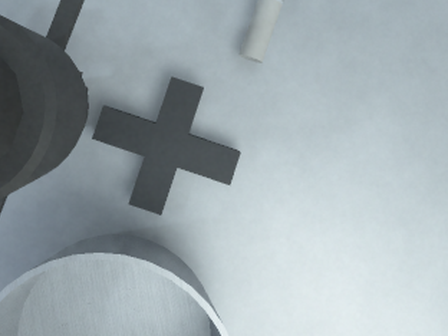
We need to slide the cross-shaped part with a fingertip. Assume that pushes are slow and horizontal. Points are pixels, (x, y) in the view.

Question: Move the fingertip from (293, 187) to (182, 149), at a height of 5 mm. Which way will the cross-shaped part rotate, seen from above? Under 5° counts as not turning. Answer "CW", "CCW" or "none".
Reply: none
